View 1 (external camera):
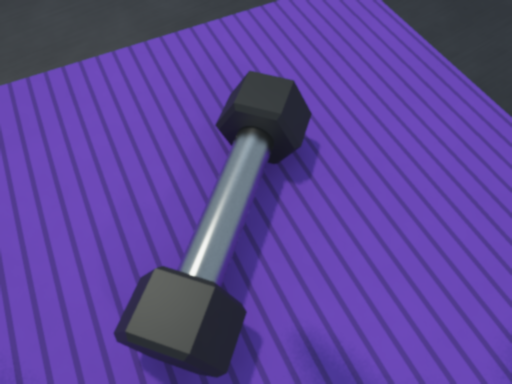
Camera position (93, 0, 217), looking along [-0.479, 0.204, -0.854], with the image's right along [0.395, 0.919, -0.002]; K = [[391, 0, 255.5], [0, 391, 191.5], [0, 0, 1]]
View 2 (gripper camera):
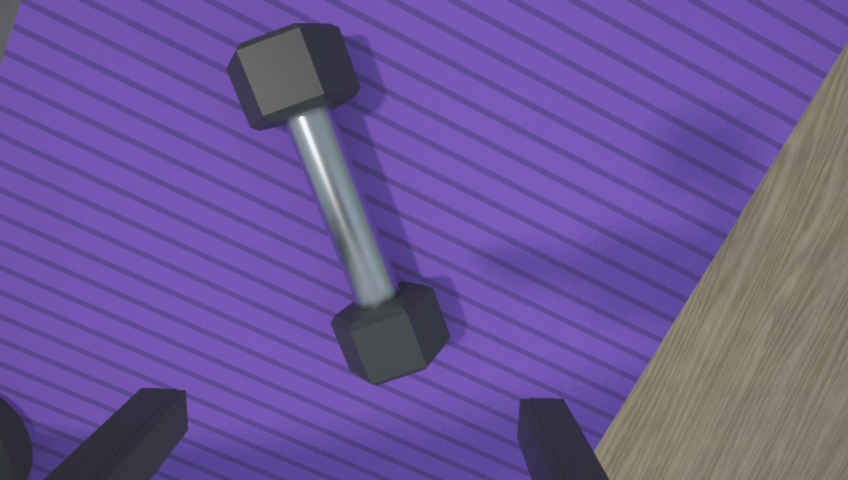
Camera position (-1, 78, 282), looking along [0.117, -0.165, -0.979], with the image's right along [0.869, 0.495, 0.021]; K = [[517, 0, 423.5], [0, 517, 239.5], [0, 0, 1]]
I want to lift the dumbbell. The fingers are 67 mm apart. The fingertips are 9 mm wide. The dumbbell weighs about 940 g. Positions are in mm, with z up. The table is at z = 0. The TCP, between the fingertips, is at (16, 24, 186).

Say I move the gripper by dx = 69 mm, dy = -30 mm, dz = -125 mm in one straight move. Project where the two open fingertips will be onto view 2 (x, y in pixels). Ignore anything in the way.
(412, 385) and (555, 388)

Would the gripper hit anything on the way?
No.

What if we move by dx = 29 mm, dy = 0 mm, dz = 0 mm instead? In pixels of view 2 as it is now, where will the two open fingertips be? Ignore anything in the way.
(318, 471) and (635, 478)

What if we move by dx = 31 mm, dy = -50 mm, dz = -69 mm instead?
(292, 458) and (479, 462)

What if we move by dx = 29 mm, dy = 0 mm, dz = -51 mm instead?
(347, 365) and (565, 371)

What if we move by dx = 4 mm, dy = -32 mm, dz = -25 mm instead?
(192, 467) and (449, 472)

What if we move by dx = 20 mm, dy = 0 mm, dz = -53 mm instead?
(321, 347) and (537, 353)

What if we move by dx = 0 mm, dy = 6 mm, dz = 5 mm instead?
(190, 397) and (539, 406)
